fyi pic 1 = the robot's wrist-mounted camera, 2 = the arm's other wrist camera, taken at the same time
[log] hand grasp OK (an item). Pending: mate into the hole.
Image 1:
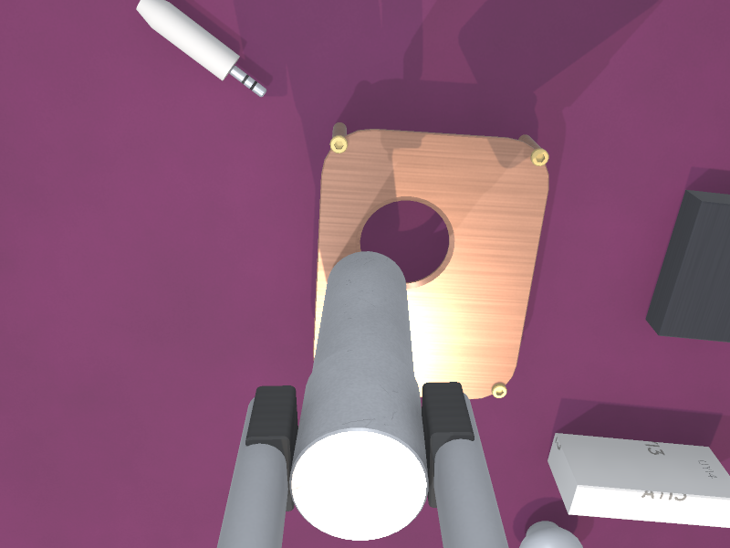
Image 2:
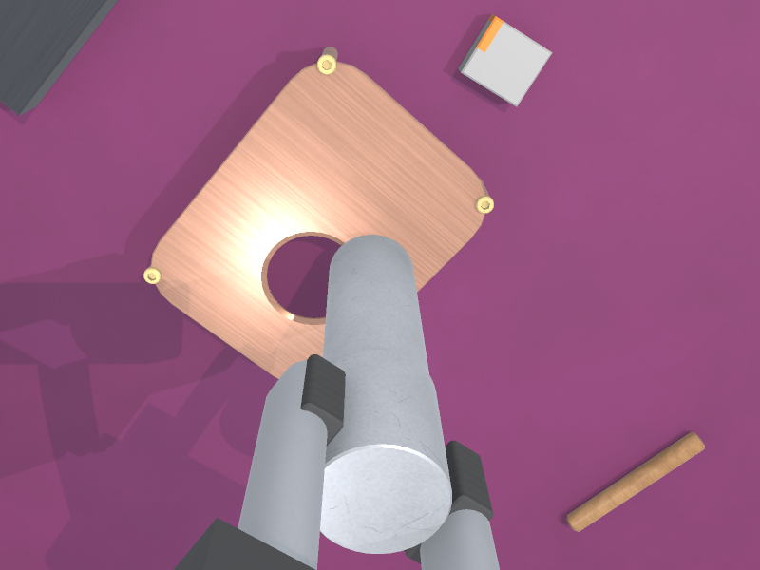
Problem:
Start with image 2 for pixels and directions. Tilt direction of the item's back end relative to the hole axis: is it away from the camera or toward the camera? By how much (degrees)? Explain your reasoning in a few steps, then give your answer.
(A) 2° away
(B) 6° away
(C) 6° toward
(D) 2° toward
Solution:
Leading end at (371, 270)
50 mm back along its center line: (374, 348)
If it were straight, that would be at (371, 342)
The difference has a component of 6.4 px away from the camera
At about 3.07 px/mm, that's 6.4 / 3.07 = 2.1 mm
Its back end leans asin(2.1 / 50) = 2° that way, so its leading end points toward the camera
So: A
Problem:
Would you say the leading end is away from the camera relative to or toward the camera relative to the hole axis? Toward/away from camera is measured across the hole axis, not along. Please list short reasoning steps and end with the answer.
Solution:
Image 2: leading end at (371, 270), hole at (312, 279)
Image 1: leading end at (366, 286), hole at (404, 244)
Let g be the gap along the axis, d the offset away from image 2's camera, and s the offset to the right in image 2
s ≈ 20.0 mm
In image 2 it looks -6.3 mm out along the axis: 0.42 g + 0.9 d - 0.08 s = -6.3
In image 1 it looks 12.5 mm out along the axis: 0.38 g - 0.86 d + 0.33 s = 12.5
Solving: g = 1.8 mm, d = -6.1 mm
So: toward
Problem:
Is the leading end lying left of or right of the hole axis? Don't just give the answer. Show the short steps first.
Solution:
Leading end at (371, 270), hole at (312, 279)
Gap along the axis ≈ 1.9 mm
Pushed straight in, it lands at (371, 268)
Its miss has a component of 57.7 px right
Scale that way ≈ 2.88 px/mm
Offset = 57.7 / 2.88 = 20.0 mm
So: right
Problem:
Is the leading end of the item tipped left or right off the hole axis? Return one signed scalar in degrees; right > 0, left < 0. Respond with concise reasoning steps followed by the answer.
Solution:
Leading end at (371, 270)
50 mm back along its center line: (374, 348)
If it were straight, that would be at (371, 342)
The difference has a component of 2.9 px right
At about 3.51 px/mm, that's 2.9 / 3.51 = 0.8 mm
Its back end leans asin(0.8 / 50) = 1° that way, so its leading end points left
So: -1
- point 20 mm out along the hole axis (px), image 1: (409, 266)
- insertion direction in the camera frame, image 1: [-0.02, -0.41, 0.91]
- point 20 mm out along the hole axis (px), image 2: (308, 305)
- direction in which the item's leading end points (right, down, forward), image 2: [-0.03, -0.46, 0.89]
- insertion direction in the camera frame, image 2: [-0.01, -0.42, 0.91]
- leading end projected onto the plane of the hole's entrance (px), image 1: (366, 284)
